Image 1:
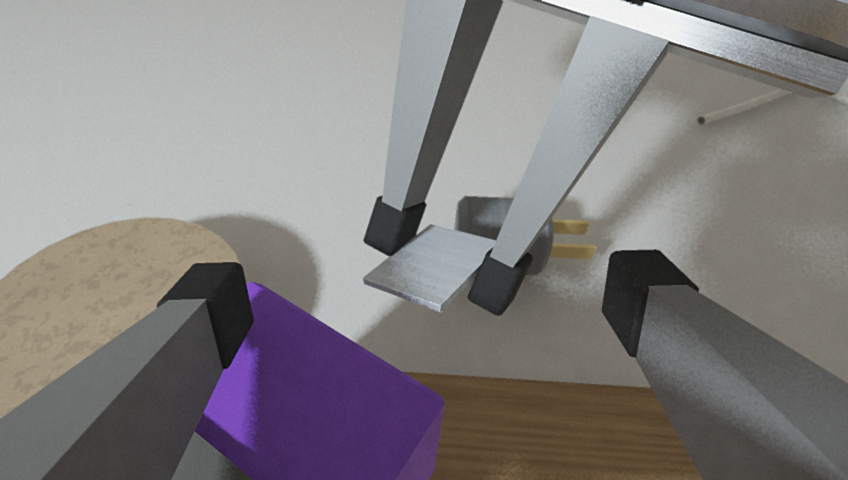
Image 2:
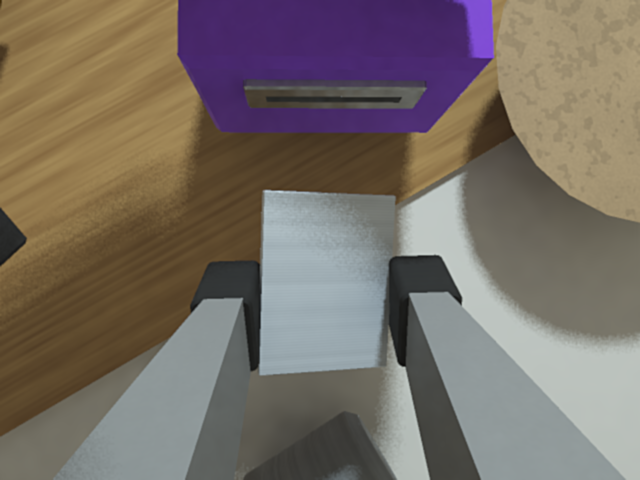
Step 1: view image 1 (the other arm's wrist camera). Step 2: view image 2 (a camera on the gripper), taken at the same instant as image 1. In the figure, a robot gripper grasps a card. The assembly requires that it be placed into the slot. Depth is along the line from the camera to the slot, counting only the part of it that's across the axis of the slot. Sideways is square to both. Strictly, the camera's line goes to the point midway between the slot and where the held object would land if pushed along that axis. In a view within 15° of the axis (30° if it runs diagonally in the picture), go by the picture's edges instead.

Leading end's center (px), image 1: (399, 294)
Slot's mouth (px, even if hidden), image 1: (351, 352)
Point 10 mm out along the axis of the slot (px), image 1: (377, 321)
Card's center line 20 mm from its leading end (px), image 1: (443, 255)
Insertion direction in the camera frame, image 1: [-0.54, 0.60, -0.58]
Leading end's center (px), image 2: (330, 193)
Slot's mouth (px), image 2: (333, 99)
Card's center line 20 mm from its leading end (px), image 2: (326, 304)
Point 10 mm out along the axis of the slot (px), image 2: (334, 152)
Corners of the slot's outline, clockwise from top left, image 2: (265, 96), (402, 97), (399, 102), (266, 102)
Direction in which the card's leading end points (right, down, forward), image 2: [0.04, -0.99, -0.09]
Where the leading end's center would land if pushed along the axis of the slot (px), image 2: (329, 94)
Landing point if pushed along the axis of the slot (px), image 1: (354, 348)
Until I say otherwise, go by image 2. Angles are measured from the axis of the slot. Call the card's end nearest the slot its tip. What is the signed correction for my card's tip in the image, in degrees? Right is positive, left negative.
-3°
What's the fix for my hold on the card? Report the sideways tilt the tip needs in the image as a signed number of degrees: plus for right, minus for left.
-3°
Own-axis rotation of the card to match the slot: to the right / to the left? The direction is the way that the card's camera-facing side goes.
Left
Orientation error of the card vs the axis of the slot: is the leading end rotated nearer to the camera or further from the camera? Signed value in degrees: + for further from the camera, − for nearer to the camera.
-10
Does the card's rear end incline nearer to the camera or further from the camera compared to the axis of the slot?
Further
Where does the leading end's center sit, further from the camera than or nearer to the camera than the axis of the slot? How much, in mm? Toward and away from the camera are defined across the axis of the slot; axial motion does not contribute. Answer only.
3 mm nearer
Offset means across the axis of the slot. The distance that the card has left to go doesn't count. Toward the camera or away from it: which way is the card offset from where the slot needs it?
Toward
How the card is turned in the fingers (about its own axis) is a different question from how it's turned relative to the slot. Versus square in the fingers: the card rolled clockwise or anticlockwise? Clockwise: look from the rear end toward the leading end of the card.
Clockwise
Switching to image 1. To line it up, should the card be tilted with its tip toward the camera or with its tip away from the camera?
Tilt it 8° with its tip away from the camera.
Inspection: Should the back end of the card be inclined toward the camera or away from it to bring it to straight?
The back end should be inclined 8° toward the camera.
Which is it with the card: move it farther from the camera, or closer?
Move it farther from the camera, 3 mm.
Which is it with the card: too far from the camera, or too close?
Too close to the camera, 3 mm.
